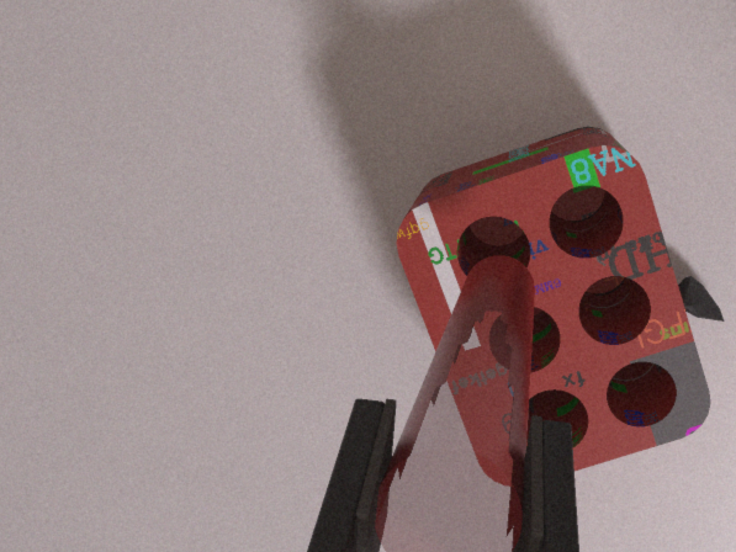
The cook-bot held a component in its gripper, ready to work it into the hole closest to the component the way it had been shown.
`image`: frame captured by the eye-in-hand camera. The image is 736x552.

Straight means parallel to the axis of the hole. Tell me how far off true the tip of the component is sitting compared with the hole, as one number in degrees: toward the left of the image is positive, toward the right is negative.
-1.8°

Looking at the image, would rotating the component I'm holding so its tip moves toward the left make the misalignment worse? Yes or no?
No

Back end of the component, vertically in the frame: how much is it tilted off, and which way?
2.7°, up

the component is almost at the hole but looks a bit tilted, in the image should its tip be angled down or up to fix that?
its tip should be angled up.

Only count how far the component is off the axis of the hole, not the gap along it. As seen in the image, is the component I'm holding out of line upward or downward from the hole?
downward

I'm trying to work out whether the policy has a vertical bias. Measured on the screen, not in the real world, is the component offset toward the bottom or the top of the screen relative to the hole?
Bottom

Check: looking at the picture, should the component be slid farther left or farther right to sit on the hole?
Farther left

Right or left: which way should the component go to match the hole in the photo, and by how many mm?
Left, 2.2 mm
